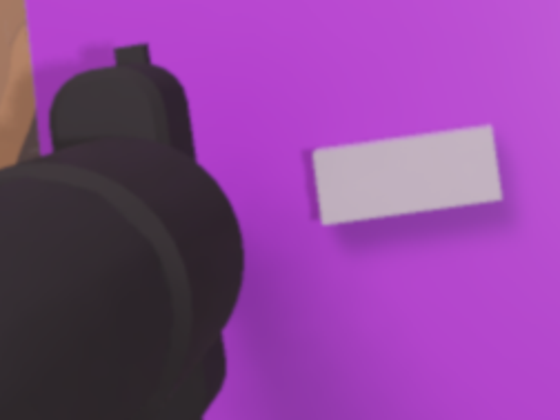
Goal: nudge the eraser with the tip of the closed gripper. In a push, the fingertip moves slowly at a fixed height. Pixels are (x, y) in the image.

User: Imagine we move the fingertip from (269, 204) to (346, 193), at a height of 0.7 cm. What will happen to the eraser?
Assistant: It slides along with almost no turn.
